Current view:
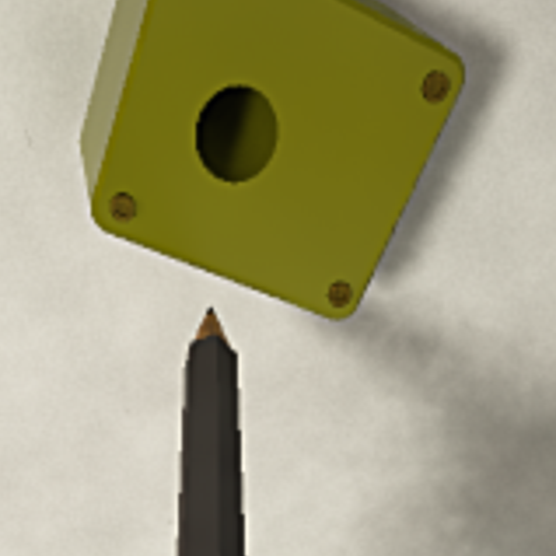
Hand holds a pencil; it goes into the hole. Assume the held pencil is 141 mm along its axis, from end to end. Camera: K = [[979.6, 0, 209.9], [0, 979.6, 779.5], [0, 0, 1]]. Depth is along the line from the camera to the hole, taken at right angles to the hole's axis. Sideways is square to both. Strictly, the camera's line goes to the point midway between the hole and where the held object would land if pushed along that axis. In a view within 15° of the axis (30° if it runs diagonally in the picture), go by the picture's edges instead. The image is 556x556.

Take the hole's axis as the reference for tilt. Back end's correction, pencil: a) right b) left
a

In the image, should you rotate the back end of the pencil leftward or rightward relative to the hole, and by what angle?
Rightward, 8°

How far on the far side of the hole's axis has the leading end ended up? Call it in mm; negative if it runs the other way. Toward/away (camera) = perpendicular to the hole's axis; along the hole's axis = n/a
24.5
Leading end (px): (210, 309)
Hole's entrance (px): (236, 135)
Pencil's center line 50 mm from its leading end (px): (210, 434)
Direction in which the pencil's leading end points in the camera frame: [0.00, -0.74, 0.68]
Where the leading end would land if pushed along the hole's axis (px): (210, 308)
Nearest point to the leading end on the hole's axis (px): (236, 135)
